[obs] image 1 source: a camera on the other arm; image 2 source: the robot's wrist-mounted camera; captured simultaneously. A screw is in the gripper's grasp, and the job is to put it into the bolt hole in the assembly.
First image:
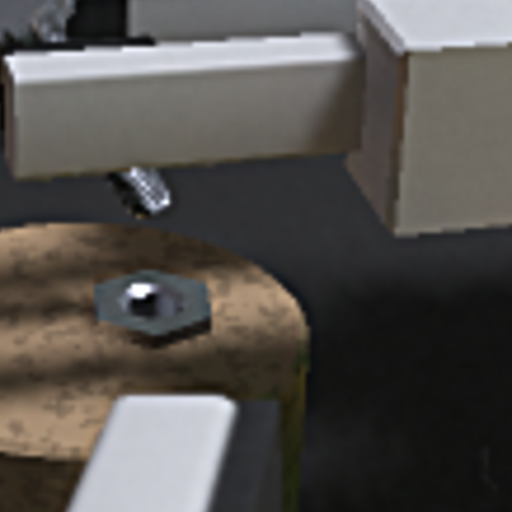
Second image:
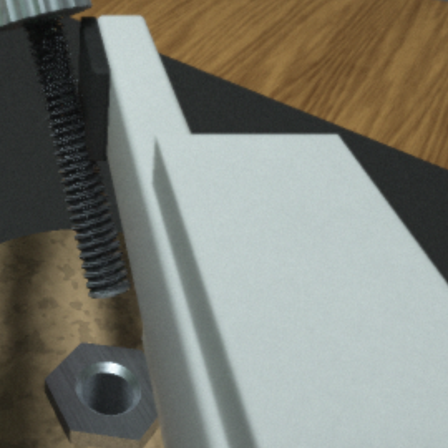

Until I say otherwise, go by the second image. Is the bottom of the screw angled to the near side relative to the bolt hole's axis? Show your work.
If it were straight, the screw would be seen about 50° from end-on
It's seen about 77° from end-on
Its upper end leans 77 - 50 = 27° to the far side, so its bottom points to the near side
So: yes

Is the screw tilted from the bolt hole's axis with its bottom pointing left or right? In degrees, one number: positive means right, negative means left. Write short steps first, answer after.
Bottom at (110, 292)
30 mm back along its center line: (54, 68)
If it were straight, that would be at (120, 86)
The difference has a component of 71.0 px left
At about 7.79 px/mm, that's 71.0 / 7.79 = 9.1 mm
Its upper end leans asin(9.1 / 30) = 18° that way, so its bottom points right
So: 18
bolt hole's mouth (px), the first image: (152, 301)
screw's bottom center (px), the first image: (149, 201)
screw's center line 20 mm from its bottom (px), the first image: (82, 104)
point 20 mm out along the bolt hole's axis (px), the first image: (155, 168)
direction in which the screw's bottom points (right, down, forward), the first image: [0.29, 0.58, 0.76]
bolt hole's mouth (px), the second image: (108, 387)
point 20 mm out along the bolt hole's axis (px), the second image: (114, 266)
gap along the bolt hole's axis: 15.3 mm
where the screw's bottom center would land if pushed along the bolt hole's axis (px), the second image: (105, 383)
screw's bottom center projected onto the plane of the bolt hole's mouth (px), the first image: (147, 302)

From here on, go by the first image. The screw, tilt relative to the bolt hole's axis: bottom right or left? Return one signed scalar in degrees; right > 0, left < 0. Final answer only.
24

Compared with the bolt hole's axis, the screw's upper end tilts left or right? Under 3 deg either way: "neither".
left
